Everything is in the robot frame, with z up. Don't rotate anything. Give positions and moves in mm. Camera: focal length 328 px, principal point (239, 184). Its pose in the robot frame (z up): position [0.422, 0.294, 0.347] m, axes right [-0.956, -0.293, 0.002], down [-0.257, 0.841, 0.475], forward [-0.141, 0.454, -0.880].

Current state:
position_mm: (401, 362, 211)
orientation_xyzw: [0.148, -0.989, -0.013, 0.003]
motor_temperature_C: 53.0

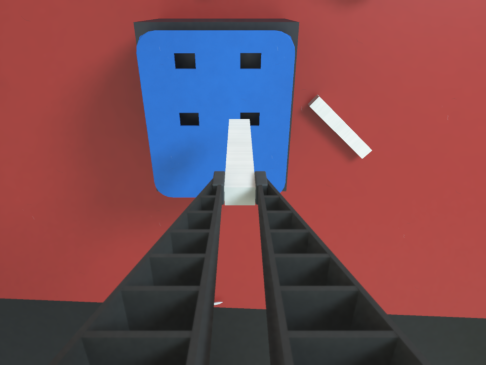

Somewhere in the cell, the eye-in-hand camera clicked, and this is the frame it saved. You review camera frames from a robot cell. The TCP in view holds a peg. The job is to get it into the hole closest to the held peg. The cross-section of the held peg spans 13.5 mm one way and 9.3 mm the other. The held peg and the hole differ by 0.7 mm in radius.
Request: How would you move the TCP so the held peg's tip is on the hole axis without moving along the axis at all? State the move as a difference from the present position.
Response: (-9, 3, 0)
